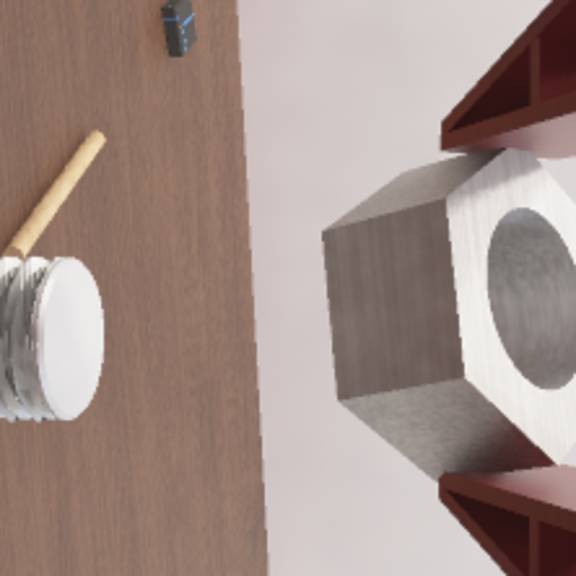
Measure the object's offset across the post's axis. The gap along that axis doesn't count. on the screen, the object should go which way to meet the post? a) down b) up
a
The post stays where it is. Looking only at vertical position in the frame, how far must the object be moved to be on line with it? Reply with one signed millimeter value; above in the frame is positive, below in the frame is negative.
-1.5 mm
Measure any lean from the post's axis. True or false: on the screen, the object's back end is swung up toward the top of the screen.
True
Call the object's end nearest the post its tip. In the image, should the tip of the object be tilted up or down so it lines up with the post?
up
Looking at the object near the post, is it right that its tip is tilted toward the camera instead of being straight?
No
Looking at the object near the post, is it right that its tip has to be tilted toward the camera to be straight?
Yes
